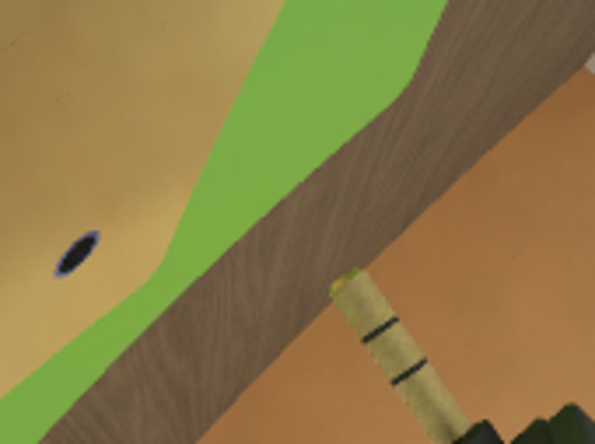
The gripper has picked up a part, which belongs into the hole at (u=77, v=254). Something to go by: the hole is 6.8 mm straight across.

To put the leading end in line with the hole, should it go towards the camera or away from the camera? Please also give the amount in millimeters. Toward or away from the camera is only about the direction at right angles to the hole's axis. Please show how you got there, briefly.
Leading end at (343, 276), hole at (77, 254)
Gap along the axis ≈ 29.0 mm
Pushed straight in, it lands at (207, 149)
Its miss has a component of 23.5 px away from the camera
Scale that way ≈ 2.19 px/mm
Offset = 23.5 / 2.19 = 10.7 mm
Answer: towards, 10.7 mm
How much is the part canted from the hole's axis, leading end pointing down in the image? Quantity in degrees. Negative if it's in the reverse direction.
-12
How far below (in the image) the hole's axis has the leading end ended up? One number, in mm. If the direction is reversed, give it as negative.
-23.9
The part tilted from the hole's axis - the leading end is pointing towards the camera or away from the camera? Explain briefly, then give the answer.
If it were straight, the part would be seen about 83° from end-on
It's seen about 88° from end-on
Its rear end leans 88 - 83 = 5° away from the camera, so its leading end points towards the camera
Answer: towards
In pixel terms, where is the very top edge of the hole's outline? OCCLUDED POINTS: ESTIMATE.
(93, 236)
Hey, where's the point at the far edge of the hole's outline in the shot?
(84, 258)
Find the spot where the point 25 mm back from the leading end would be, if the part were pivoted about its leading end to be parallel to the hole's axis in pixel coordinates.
(467, 392)
